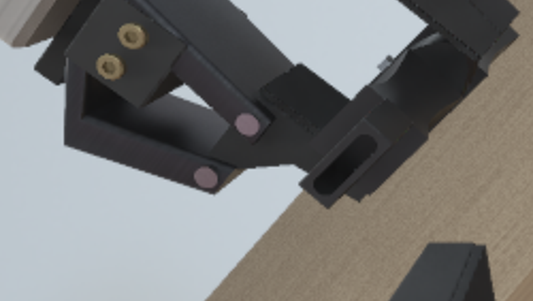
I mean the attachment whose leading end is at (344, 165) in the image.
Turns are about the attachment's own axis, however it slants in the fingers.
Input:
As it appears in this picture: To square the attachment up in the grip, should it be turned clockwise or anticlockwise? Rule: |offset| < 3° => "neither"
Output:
Anticlockwise
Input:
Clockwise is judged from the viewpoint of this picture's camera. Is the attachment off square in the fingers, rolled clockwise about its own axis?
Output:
Yes
